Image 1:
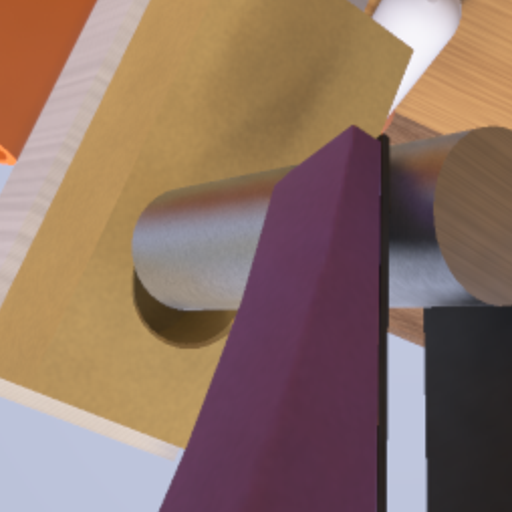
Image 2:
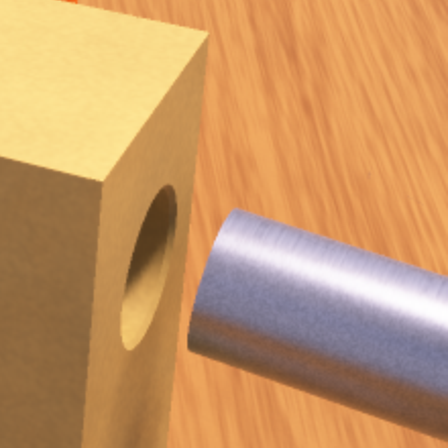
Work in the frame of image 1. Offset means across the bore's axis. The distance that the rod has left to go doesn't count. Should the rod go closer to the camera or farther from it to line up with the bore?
Farther

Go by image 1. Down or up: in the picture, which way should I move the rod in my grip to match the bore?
down

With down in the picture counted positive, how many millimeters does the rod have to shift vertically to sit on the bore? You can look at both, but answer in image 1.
4.1 mm

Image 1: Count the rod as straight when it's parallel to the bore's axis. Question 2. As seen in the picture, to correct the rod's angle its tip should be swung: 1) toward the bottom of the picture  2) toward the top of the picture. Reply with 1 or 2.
2

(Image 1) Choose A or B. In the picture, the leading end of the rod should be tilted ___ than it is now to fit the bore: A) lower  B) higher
B

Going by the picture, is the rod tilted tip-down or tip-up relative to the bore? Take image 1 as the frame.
tip-down

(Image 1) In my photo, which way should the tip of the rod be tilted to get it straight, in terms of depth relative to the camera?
Away from the camera

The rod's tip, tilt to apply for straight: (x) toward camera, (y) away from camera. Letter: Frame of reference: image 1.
y
